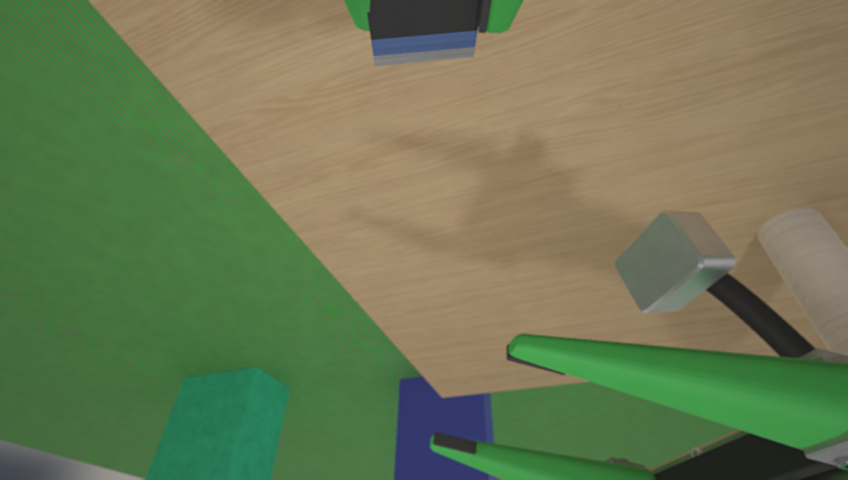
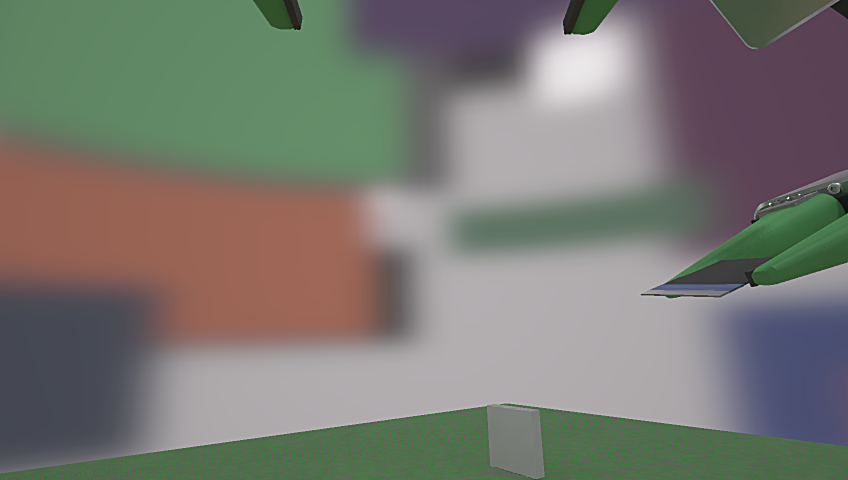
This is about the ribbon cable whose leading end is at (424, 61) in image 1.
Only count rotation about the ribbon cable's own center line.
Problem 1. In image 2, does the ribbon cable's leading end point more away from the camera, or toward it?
toward
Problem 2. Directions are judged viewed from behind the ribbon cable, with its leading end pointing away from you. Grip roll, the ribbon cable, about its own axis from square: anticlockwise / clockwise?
anticlockwise
